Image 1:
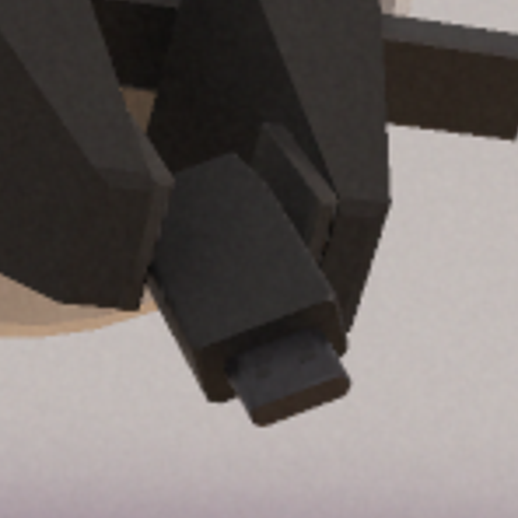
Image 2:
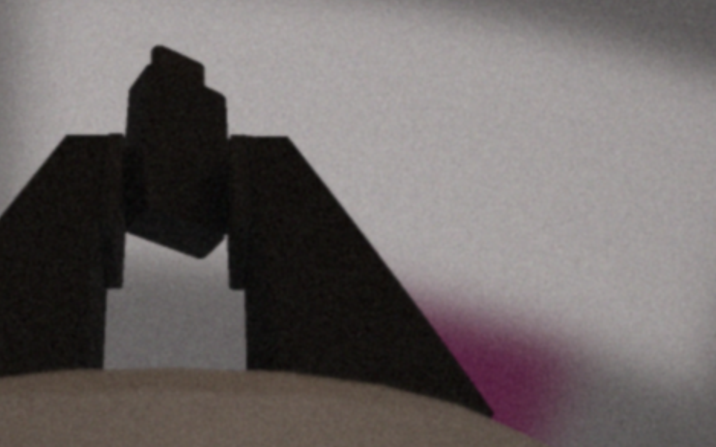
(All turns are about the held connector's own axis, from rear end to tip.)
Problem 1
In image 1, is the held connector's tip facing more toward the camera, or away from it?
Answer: toward
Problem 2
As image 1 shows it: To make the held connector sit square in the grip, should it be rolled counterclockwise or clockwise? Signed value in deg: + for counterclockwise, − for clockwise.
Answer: -30
